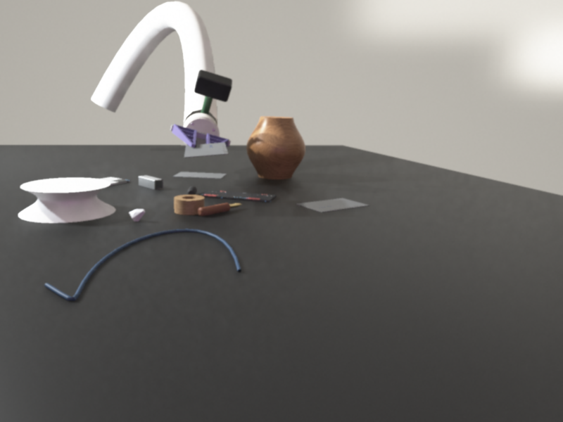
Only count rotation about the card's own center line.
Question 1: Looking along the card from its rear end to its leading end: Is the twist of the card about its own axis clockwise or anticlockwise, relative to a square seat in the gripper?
clockwise
